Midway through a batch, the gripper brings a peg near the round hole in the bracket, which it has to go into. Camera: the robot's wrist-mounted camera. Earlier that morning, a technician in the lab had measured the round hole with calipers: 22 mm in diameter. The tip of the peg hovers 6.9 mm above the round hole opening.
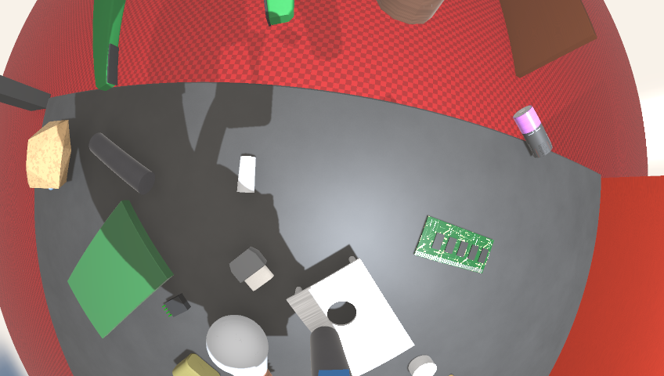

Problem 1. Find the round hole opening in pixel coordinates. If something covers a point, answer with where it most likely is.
(342, 313)
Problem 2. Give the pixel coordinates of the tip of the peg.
(324, 338)
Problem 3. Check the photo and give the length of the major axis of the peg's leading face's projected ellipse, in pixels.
29 px
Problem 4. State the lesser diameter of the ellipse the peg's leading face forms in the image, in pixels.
25 px
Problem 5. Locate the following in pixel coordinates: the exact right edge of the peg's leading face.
(339, 336)
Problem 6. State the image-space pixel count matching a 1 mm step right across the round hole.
1.4
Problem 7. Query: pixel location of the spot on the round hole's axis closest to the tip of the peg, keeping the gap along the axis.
(343, 318)
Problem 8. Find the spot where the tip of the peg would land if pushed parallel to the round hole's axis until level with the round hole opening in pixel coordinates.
(324, 333)
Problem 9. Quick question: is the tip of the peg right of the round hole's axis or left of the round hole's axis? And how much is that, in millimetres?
Left, 15 mm
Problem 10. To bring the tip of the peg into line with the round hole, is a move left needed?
No
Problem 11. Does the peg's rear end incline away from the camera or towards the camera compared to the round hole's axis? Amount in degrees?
Towards, 10°
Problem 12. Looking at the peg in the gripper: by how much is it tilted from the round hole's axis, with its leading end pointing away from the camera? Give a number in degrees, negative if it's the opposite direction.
10
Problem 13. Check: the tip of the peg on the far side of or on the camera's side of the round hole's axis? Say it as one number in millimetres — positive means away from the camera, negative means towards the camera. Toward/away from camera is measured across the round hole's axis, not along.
16
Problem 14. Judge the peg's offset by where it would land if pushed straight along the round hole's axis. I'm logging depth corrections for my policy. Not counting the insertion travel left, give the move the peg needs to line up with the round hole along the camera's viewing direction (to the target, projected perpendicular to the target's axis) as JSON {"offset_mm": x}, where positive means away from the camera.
{"offset_mm": -16}
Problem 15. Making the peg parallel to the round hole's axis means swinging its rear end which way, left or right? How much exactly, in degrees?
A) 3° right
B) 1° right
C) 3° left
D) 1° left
C
